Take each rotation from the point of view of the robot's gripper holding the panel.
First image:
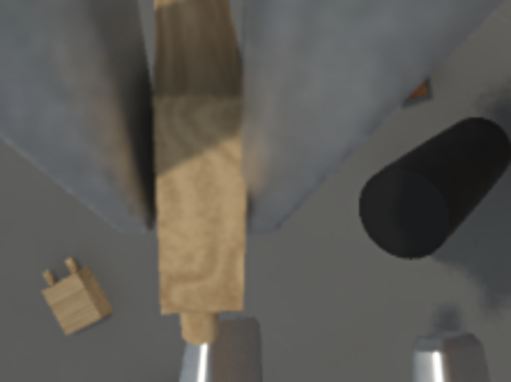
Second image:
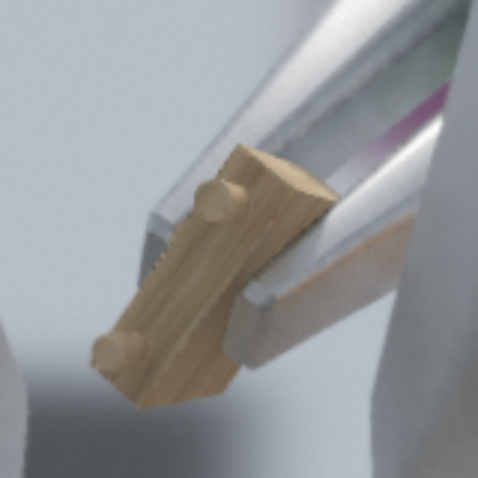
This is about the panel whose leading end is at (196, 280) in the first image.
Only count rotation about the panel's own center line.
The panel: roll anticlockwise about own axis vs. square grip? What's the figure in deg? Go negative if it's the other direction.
4
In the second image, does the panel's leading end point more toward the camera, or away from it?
toward
